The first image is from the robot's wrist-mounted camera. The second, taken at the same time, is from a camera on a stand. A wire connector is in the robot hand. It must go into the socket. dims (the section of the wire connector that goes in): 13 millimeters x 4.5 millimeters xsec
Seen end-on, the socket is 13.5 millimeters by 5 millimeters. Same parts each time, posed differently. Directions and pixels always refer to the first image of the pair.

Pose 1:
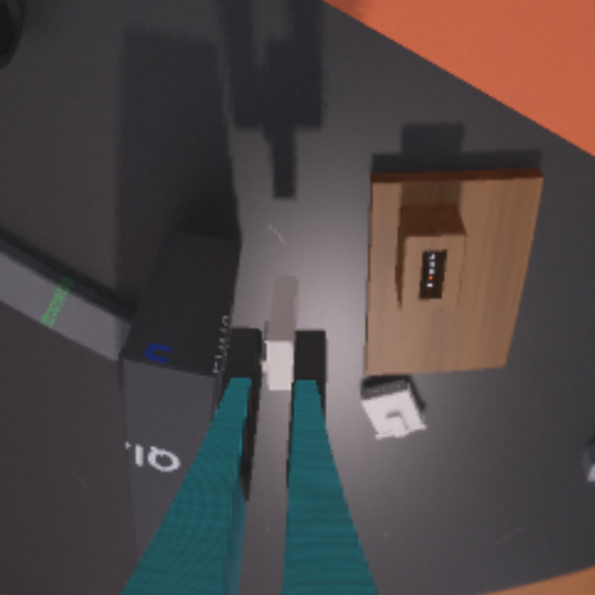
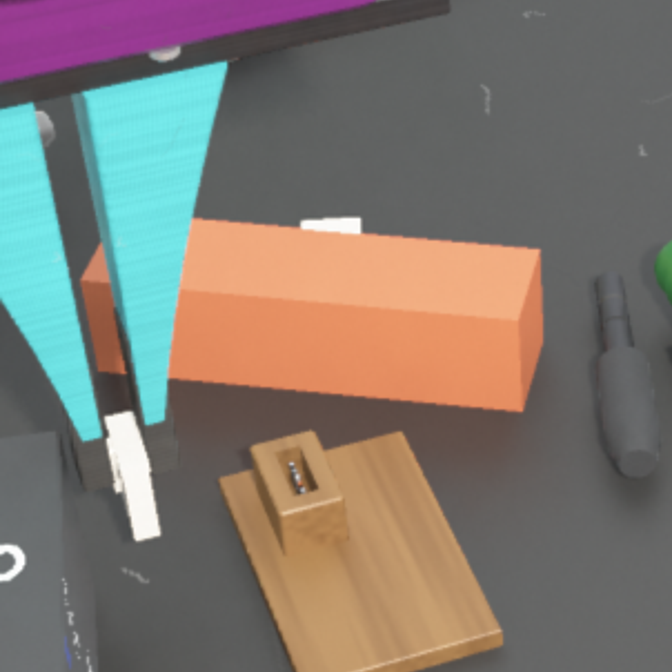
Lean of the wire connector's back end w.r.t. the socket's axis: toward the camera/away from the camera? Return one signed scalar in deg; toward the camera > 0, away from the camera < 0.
-2
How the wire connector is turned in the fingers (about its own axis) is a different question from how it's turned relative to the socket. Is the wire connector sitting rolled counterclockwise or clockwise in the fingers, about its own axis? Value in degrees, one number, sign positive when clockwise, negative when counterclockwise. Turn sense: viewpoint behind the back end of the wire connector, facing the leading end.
+2
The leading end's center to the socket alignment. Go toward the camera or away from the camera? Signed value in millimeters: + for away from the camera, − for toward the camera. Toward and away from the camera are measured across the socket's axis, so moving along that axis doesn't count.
-1.4

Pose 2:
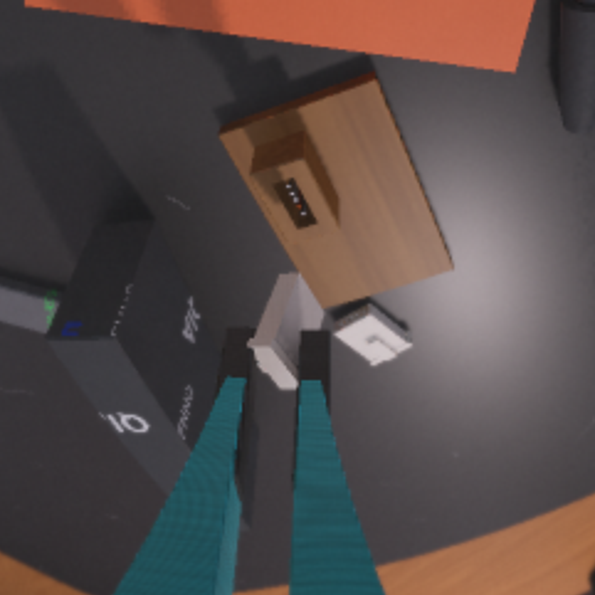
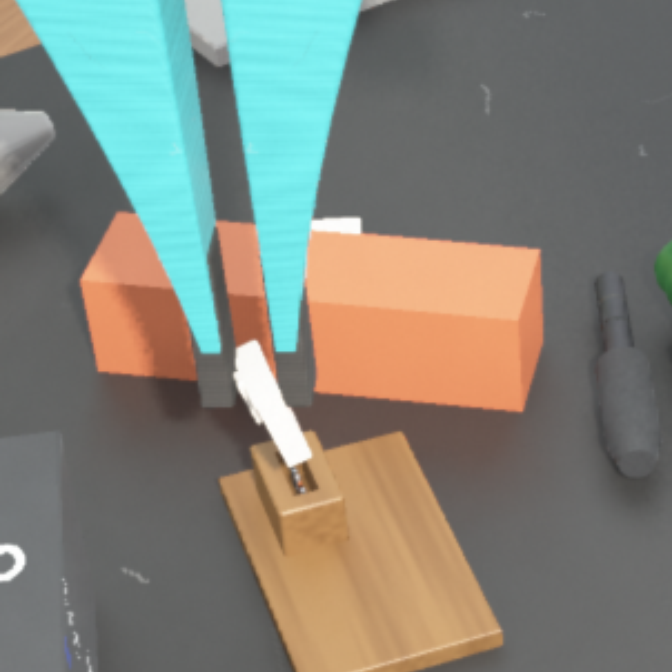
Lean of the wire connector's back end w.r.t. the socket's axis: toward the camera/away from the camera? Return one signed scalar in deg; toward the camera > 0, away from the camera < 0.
-7
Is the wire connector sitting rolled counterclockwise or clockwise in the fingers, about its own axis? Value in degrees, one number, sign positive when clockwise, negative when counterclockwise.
-22
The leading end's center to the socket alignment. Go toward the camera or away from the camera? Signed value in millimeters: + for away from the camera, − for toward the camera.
-10.2

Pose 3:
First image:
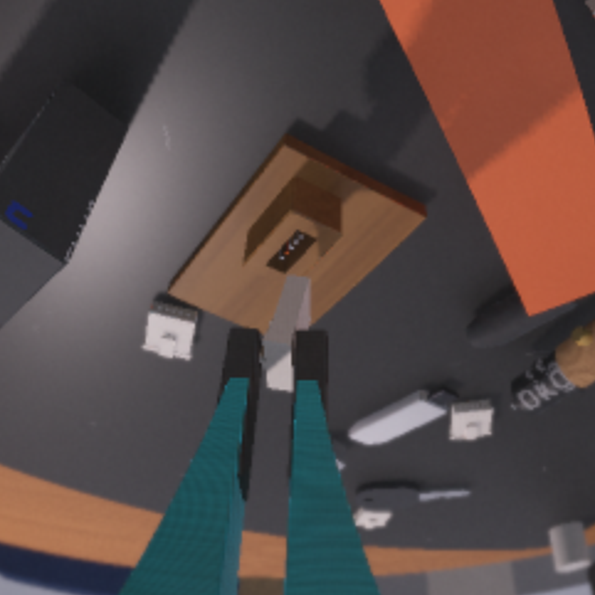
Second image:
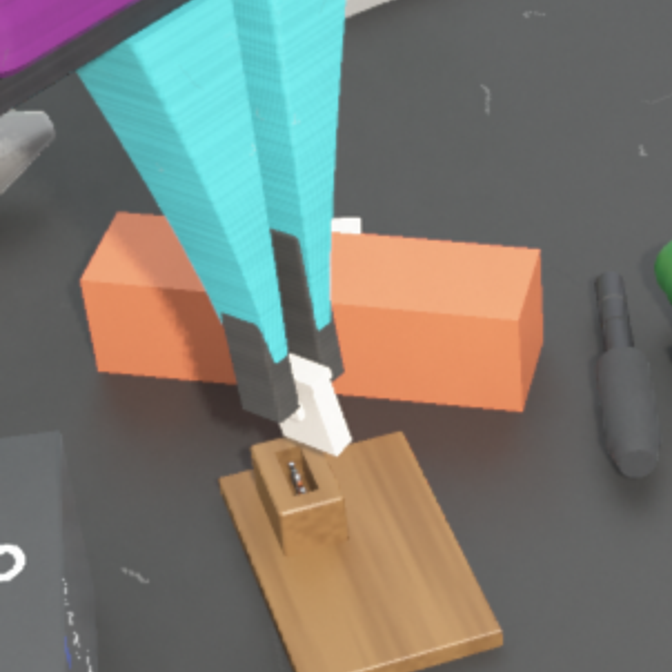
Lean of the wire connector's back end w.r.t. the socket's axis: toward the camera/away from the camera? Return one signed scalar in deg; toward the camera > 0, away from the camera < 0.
+5
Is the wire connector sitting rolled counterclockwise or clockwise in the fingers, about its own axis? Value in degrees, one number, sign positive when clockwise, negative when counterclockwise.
0
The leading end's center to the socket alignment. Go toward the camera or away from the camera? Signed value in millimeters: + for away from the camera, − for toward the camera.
-4.3
